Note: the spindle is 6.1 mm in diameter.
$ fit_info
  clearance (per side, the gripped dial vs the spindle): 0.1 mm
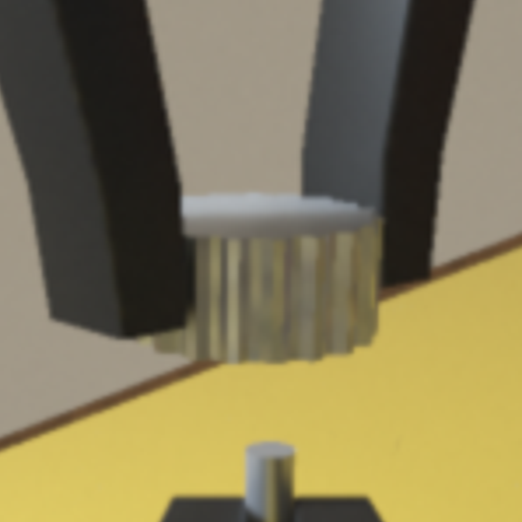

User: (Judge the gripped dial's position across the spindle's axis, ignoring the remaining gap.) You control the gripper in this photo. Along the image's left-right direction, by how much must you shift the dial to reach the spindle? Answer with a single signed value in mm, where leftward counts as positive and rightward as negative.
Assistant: -2 mm
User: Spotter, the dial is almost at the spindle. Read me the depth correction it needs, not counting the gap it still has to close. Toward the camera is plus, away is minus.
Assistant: +17 mm
